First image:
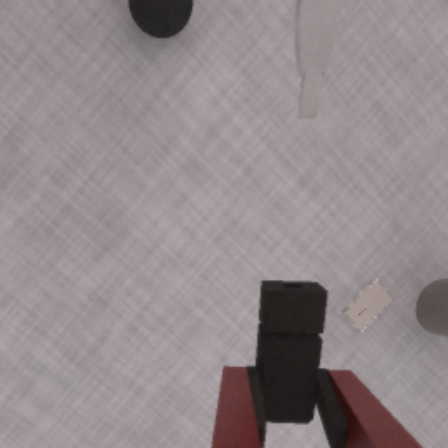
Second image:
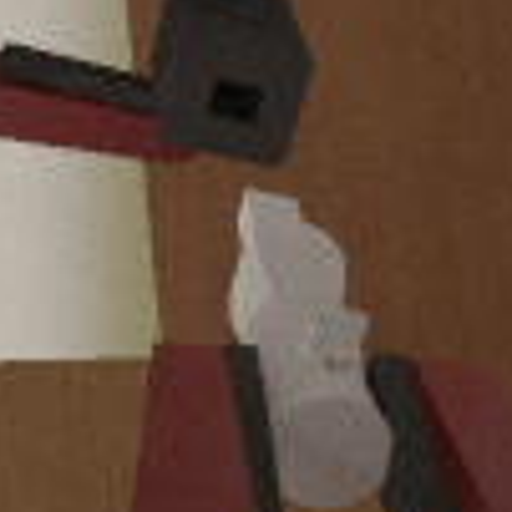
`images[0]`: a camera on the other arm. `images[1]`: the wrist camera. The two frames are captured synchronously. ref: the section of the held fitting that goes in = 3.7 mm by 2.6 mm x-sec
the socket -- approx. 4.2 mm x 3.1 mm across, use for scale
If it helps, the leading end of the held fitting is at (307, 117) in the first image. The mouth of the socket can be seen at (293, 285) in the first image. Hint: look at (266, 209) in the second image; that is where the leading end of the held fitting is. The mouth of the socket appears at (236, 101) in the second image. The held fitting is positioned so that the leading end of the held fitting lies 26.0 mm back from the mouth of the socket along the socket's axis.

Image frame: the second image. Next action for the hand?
It's lined up and straight, so push it straight in.
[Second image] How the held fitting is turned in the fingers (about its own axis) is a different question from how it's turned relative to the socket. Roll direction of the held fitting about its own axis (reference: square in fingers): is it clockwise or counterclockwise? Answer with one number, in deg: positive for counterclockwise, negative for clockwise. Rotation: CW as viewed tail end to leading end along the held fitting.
-9
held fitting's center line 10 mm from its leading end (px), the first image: (314, 42)
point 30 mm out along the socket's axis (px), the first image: (310, 88)
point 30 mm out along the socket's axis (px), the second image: (271, 231)
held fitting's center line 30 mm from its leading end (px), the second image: (315, 398)
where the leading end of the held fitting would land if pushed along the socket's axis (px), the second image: (236, 100)
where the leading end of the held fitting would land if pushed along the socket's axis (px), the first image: (292, 285)
